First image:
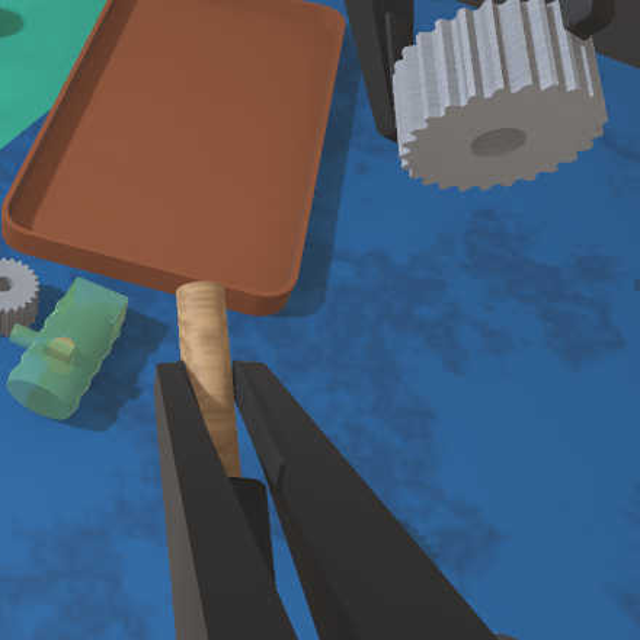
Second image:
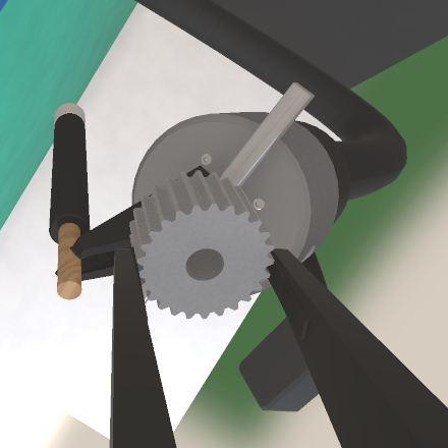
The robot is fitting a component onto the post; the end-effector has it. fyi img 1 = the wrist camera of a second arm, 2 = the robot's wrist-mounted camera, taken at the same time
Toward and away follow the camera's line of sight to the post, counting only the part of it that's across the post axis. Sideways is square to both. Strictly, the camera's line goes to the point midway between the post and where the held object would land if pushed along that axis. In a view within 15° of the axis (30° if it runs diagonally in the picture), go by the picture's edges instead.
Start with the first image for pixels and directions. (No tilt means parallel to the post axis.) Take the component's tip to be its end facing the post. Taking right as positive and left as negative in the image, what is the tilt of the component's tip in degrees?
-4°
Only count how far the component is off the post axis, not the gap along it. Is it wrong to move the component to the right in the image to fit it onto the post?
Yes
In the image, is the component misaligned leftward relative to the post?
No
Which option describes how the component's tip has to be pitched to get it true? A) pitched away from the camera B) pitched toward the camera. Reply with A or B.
A
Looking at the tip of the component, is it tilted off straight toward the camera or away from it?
Toward
